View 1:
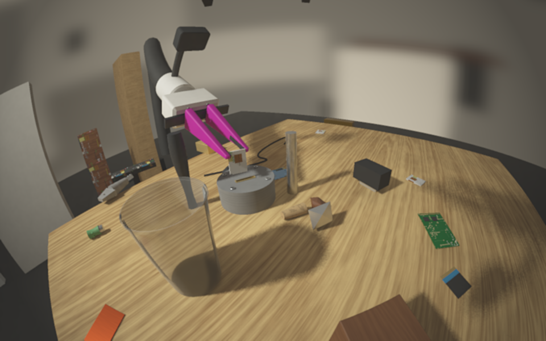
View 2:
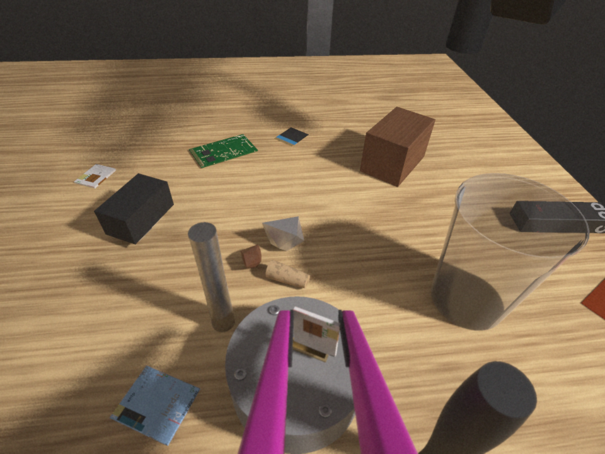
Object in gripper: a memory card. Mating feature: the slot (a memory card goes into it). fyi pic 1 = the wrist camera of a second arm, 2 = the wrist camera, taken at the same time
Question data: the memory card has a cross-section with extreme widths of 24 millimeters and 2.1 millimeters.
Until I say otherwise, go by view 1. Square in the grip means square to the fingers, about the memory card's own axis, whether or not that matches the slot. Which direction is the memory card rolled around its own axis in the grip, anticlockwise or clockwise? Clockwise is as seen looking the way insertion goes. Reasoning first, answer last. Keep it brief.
Across its lower end, its midline runs from [230, 174] to [247, 171]
Square in the fingers, that would run from [231, 176] to [245, 169]
So it's rolled about 23° clockwise
Answer: Clockwise
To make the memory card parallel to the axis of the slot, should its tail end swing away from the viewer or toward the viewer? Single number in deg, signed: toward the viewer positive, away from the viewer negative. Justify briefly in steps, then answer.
If it were straight, the memory card would be seen about 64° from end-on
It's seen about 65° from end-on
Its tail end leans 65 - 64 = 1° away from the viewer, so its lower end points toward the viewer
Answer: 1
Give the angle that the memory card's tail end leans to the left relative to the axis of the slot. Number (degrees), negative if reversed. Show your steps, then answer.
Lower end at [238, 172]
30 mm back along its center line: [236, 151]
If it were straight, that would be at [235, 152]
The difference has a component of 0.5 px to the right
At about 0.78 px/mm, that's 0.5 / 0.78 = 0.6 mm
Its tail end leans asin(0.6 / 30) = 1° that way, so its lower end points to the left
Answer: -1
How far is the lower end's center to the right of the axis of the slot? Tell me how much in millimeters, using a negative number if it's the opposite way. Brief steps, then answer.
Lower end at [238, 172], slot at [245, 178]
Gap along the axis ≈ 9.7 mm
Pushed straight in, it lands at [239, 179]
Its miss has a component of 5.3 px to the left
Scale that way ≈ 0.73 px/mm
Offset = 5.3 / 0.73 = 7.3 mm
Answer: -7.3
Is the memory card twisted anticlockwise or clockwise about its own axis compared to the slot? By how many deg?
Clockwise, 1 degree
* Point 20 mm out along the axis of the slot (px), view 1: [243, 165]
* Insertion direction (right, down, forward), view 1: [0.06, 0.90, 0.44]
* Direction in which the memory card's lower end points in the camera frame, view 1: [0.04, 0.90, 0.42]
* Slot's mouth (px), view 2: [304, 347]
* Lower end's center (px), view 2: [314, 347]
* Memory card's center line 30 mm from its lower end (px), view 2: [316, 318]
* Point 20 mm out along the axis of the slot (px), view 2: [305, 329]
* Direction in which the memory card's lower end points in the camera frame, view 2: [0.00, 0.71, 0.71]
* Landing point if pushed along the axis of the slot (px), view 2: [314, 355]
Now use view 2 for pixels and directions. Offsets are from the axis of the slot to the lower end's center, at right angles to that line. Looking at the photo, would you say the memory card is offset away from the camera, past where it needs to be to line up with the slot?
No
